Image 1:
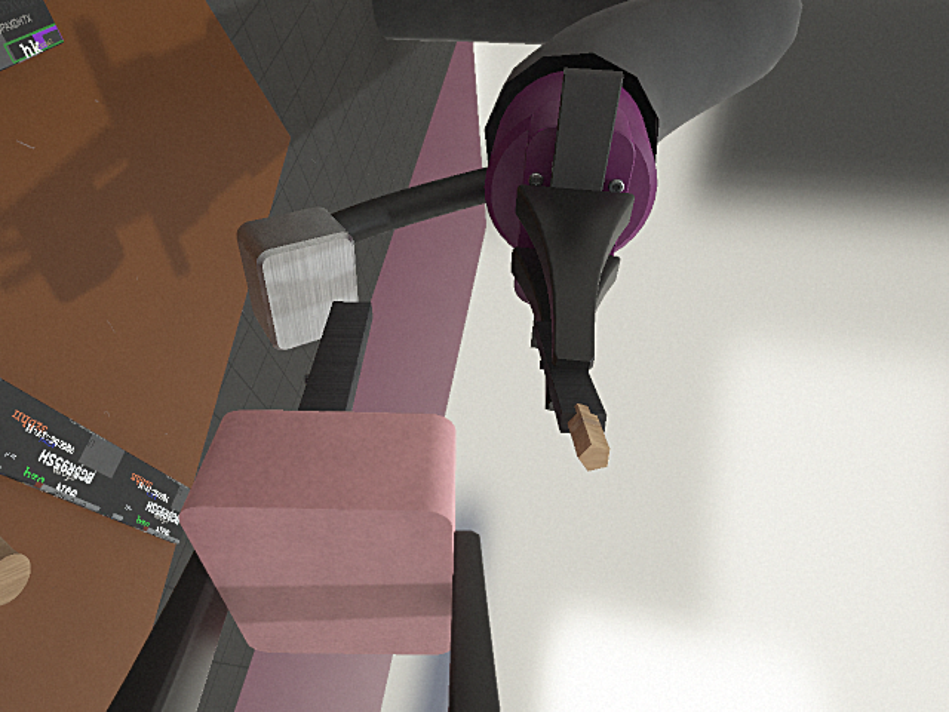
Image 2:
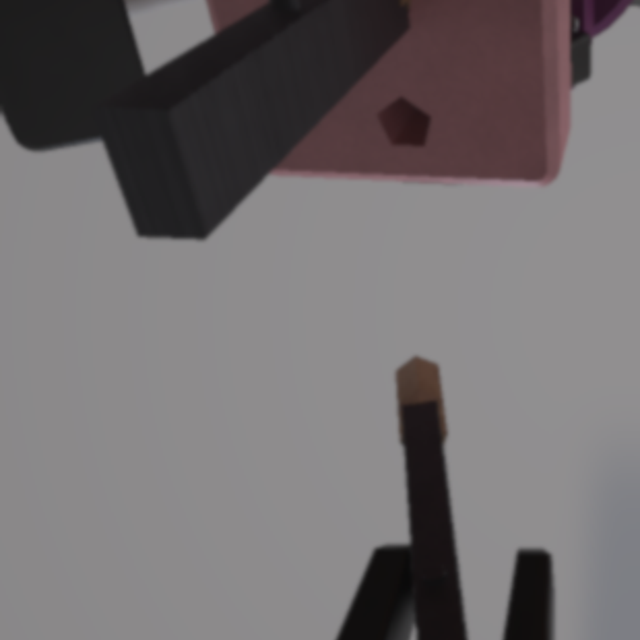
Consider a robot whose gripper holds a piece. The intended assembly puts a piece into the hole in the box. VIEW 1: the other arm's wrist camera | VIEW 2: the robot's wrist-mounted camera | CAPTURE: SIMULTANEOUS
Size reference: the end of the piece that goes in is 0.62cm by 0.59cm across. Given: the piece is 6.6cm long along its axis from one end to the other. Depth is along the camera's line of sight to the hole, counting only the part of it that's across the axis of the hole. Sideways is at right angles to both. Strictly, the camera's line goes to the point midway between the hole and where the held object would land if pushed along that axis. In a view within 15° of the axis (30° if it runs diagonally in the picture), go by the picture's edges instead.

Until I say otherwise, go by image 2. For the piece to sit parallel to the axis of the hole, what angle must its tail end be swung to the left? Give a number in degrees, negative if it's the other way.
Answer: 15.2

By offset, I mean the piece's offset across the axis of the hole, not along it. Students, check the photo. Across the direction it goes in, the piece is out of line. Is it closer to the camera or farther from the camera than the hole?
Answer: Farther

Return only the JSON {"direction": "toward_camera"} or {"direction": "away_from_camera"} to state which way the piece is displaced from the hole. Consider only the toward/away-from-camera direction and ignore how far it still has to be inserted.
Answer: {"direction": "away_from_camera"}

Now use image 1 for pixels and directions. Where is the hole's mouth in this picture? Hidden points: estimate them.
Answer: (401, 498)

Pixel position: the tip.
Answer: (595, 458)

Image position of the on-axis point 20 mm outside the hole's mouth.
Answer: (411, 413)

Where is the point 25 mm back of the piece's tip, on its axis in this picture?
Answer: (573, 395)

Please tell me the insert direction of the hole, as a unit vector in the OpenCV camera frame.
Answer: [0.00, 0.66, -0.75]

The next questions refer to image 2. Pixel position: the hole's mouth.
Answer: (405, 124)

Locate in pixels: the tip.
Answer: (417, 371)

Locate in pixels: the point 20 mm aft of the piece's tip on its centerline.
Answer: (427, 466)

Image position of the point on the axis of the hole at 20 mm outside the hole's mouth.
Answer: (358, 189)

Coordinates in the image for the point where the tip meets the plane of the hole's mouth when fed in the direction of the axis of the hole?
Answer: (432, 334)

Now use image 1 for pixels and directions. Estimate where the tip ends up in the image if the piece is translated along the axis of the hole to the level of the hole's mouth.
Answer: (603, 501)
